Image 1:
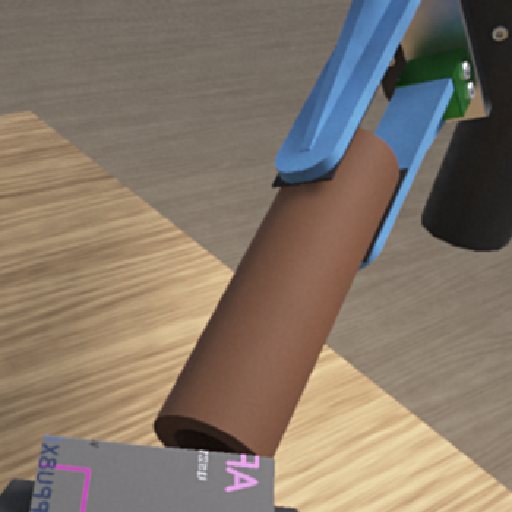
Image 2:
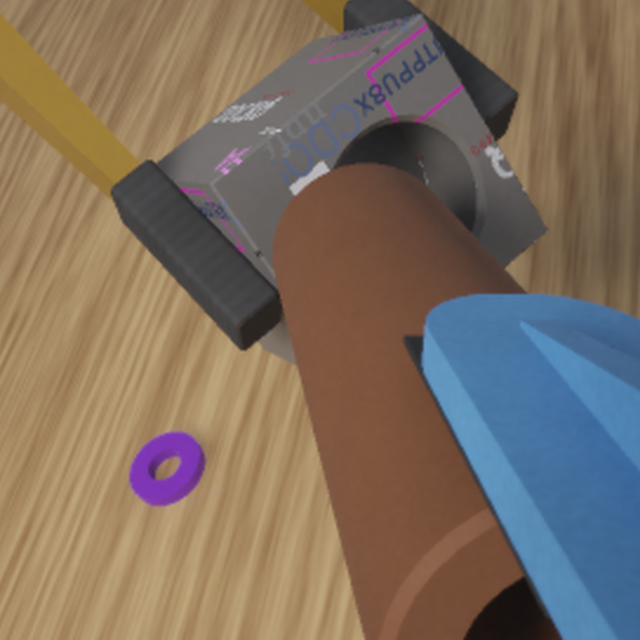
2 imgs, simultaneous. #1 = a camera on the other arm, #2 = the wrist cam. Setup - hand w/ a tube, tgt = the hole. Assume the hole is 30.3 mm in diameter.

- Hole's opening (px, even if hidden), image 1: (142, 486)
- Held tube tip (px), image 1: (208, 450)
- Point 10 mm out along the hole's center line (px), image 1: (146, 448)
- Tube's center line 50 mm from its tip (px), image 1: (283, 297)
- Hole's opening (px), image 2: (407, 207)
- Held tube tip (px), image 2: (361, 252)
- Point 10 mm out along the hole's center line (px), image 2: (436, 210)
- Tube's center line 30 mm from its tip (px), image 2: (395, 314)
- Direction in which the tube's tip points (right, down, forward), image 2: [0.00, -0.35, 0.94]
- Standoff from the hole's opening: 9.8 mm
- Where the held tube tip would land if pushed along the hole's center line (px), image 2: (336, 246)
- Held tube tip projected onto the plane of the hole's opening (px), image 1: (205, 488)

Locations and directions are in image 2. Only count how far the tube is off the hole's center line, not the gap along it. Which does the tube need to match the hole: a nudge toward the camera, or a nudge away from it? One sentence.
It needs a nudge away from the camera.

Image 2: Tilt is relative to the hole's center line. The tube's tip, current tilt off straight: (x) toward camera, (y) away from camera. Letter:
y

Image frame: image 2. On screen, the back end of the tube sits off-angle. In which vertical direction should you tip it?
Up

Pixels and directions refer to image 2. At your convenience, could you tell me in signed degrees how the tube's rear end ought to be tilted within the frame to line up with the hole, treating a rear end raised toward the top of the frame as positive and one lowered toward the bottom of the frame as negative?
+14°
